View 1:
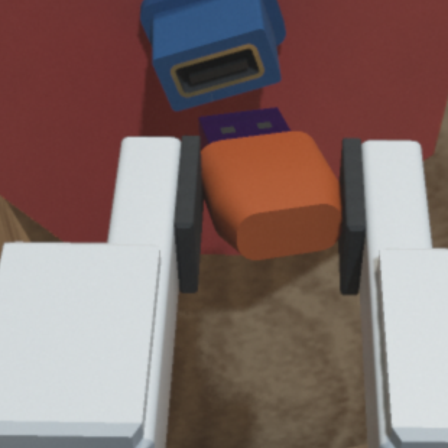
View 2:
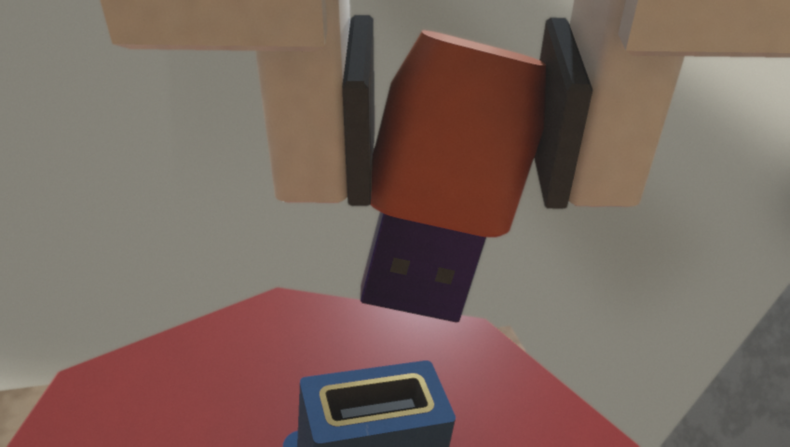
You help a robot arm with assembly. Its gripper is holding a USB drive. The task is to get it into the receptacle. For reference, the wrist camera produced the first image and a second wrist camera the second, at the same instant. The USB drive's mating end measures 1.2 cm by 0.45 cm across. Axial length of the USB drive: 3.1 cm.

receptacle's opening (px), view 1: (217, 71)
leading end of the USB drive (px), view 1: (238, 125)
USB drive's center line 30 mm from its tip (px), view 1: (287, 227)
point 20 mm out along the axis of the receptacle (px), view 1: (223, 151)
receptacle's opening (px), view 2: (376, 398)
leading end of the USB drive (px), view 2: (408, 304)
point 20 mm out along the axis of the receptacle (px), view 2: (392, 278)
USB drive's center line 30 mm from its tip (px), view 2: (480, 57)
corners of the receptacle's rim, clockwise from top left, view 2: (324, 390), (417, 377), (429, 407), (332, 422)
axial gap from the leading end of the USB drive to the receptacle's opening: 15.3 mm
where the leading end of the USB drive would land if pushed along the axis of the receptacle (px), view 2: (395, 393)
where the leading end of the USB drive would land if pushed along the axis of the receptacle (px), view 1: (232, 64)

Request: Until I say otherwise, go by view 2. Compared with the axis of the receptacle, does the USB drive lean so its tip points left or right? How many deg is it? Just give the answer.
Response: left, 7°

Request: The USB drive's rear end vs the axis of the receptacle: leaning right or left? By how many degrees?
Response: right, 7°

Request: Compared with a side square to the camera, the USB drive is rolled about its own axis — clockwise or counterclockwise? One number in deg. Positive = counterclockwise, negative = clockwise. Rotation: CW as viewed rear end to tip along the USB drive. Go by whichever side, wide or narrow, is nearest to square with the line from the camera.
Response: 11

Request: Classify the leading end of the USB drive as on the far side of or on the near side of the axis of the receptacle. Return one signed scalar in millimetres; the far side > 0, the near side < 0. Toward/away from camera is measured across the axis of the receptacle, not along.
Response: 1.3

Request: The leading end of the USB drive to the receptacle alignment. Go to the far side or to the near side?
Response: near side

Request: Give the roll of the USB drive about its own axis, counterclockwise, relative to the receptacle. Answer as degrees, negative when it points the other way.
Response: -16

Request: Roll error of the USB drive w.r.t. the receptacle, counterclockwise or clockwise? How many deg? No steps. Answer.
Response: clockwise, 16°

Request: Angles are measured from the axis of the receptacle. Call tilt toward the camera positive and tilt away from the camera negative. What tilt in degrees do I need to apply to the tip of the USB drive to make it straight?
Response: -13°

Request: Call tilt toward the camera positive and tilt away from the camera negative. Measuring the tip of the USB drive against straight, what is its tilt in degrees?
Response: +13°

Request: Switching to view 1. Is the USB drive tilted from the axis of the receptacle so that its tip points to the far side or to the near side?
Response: far side
